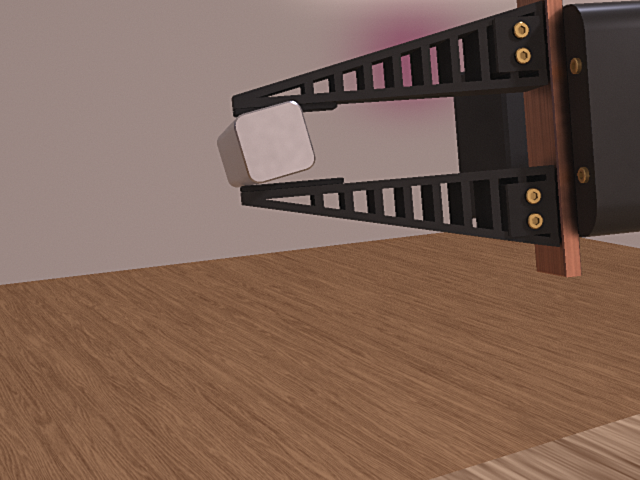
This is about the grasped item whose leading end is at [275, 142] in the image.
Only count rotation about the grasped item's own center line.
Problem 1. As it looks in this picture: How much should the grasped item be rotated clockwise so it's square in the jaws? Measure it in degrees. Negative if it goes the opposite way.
+11
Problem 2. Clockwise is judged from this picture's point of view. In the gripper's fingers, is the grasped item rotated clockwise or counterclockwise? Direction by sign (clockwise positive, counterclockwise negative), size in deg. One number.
-11
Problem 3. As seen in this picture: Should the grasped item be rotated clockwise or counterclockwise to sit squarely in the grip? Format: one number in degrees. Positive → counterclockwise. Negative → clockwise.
-11
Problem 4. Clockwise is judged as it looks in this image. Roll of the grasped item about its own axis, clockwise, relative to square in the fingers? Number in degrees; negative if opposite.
-11
